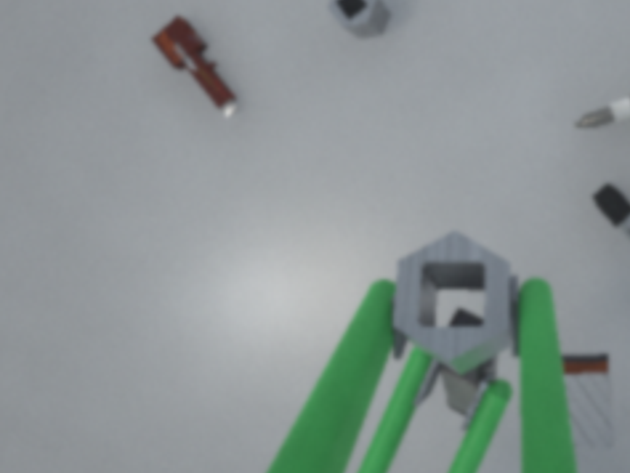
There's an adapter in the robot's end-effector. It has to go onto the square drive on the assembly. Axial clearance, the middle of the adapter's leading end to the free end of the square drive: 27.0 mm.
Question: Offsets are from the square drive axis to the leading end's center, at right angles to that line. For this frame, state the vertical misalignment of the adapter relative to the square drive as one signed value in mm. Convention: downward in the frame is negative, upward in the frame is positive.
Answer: -3 mm

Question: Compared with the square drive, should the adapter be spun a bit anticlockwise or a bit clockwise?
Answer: clockwise

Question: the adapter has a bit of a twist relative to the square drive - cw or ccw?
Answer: ccw

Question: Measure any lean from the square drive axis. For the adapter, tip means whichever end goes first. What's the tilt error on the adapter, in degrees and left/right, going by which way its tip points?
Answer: 3° right

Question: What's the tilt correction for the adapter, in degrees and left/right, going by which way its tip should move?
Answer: 3° left

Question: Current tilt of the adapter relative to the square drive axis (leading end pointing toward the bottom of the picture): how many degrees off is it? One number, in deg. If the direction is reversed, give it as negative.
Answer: -7

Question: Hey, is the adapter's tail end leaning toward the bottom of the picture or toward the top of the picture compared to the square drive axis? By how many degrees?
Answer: down, 7°
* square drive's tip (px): x=467, y=334
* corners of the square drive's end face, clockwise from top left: x=459, y=309, x=493, y=326, x=475, y=361, x=441, y=343
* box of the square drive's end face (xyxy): [441, 309, 493, 361]
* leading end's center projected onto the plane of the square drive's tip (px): x=465, y=344
